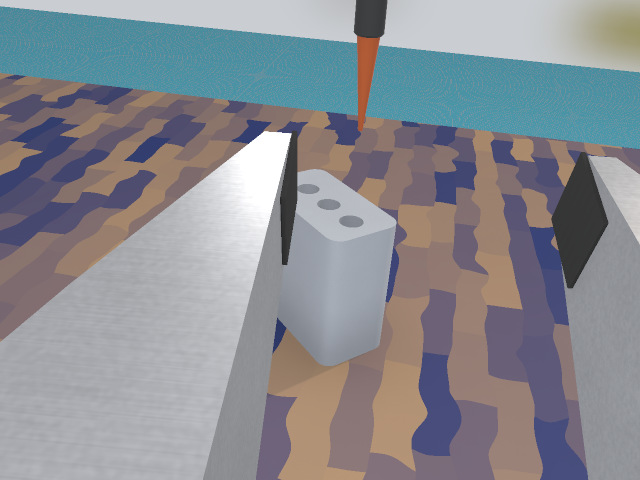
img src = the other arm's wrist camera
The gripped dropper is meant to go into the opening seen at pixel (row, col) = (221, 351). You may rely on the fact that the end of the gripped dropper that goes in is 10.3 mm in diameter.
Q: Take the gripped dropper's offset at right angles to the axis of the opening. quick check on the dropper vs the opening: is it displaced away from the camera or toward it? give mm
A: away from the camera, 32 mm

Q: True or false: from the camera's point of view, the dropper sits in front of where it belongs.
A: False

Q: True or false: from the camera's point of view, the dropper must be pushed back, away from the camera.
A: False
